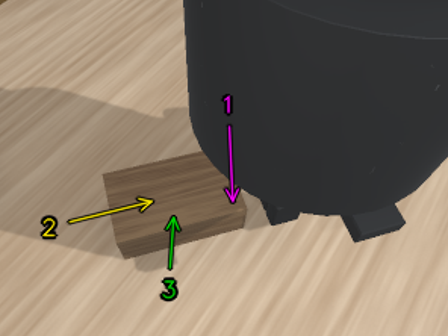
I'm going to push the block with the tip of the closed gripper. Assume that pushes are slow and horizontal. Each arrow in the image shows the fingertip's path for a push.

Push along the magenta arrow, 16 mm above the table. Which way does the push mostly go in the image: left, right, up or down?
down

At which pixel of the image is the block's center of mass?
[174, 201]

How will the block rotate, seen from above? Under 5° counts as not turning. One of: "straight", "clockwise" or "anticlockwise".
clockwise
